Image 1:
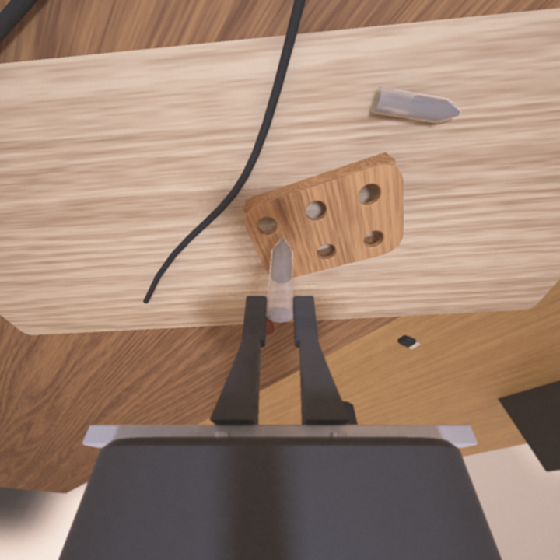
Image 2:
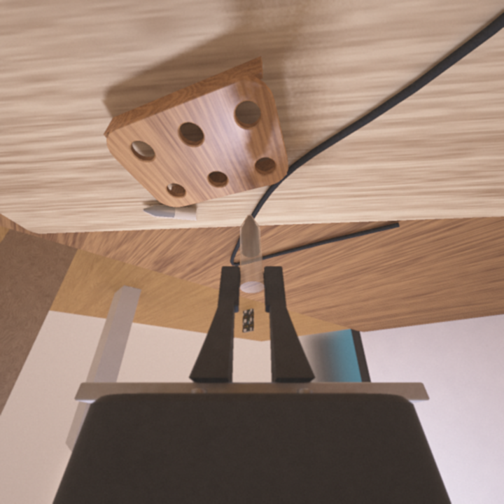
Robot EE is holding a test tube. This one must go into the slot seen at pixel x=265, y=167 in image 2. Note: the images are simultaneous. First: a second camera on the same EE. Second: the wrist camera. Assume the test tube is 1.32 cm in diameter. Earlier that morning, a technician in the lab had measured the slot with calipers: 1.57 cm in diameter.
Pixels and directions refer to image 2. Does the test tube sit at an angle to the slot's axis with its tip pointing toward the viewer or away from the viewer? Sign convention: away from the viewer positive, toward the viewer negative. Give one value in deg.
8

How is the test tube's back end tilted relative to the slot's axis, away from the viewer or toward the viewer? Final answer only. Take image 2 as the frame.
Toward

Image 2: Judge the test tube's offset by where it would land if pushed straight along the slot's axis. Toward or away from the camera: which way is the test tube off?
Away from the camera

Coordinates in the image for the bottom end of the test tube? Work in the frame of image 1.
x=282, y=239

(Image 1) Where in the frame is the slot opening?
x=267, y=226

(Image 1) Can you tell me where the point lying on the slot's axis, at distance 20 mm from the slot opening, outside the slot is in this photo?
x=266, y=240

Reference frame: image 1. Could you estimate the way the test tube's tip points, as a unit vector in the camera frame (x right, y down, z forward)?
[0.04, -0.75, 0.66]

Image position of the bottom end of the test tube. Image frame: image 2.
x=249, y=216

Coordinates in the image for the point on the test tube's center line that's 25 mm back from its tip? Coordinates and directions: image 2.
x=250, y=243

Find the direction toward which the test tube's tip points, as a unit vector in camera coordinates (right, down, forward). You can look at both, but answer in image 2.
[-0.04, -0.79, 0.61]

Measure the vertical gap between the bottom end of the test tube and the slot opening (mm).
37.0

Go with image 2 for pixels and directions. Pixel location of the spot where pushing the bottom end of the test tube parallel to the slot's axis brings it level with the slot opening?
x=250, y=179

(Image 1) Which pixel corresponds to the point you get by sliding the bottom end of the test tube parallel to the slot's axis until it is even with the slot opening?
x=282, y=212

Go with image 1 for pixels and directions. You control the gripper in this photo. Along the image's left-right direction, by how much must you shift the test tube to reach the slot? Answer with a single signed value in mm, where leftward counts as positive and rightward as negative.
+11.0 mm

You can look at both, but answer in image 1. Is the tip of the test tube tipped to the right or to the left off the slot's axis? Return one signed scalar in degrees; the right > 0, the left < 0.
2

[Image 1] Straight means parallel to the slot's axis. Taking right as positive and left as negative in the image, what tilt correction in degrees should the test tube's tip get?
-2°
